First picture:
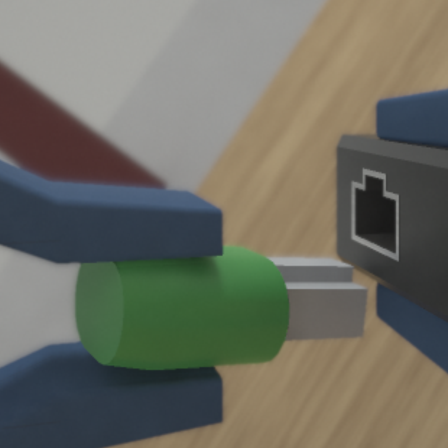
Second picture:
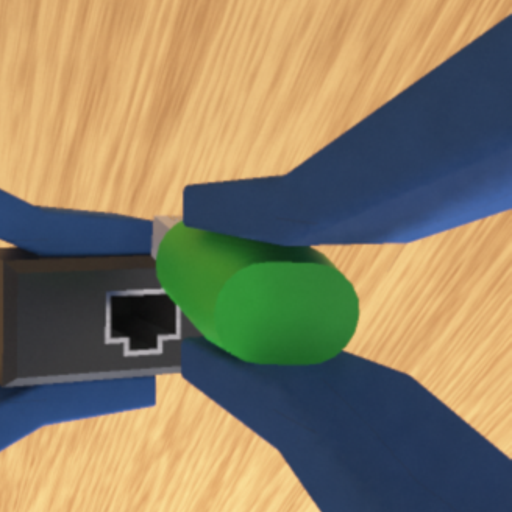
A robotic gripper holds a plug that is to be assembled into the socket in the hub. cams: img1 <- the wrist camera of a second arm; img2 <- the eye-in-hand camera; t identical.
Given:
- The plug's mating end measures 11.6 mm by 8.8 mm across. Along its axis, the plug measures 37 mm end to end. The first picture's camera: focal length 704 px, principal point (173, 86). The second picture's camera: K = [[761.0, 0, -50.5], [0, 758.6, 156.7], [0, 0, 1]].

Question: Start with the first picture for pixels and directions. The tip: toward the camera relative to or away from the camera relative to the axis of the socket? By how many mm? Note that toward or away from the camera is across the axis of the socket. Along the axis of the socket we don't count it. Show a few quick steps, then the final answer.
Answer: The first picture: tip at (339, 300), socket at (374, 218)
The second picture: tip at (188, 235), socket at (143, 315)
Let g be the gap along the axis, d the offset away from the first picture's camera, and s the offset downward in the first picture
s ≈ 10.8 mm
In the first picture it looks 5.9 mm out along the axis: 0.9 g + 0.44 d - 0.03 s = 5.9
In the second picture it looks -14.6 mm across the axis (down is positive): -0.62 d - 0.78 s = -14.6
Solving: g = 2.0 mm, d = 10.0 mm
=> 10.0 mm away
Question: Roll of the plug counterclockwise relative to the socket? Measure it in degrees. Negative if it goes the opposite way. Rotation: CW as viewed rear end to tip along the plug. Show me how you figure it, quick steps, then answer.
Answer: Across its tip, its midline runs from (335, 331) to (342, 269)
Matched to the socket, that would run from (335, 331) to (342, 269)
So it's rolled about 0°
=> 0
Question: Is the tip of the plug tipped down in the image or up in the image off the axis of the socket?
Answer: down
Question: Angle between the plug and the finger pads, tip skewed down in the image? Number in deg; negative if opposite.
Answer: 7
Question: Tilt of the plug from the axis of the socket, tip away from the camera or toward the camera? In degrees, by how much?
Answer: 17 degrees away
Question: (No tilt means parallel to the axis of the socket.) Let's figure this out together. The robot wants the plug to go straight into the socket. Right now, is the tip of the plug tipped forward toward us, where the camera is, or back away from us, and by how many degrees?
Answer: Back away from us, 17 degrees.
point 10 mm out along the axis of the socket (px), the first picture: (303, 221)
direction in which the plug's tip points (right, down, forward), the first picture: [0.89, 0.12, 0.44]
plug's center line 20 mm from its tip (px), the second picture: (232, 271)
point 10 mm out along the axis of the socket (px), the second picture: (177, 329)
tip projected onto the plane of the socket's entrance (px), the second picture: (181, 234)
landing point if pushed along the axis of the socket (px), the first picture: (352, 299)
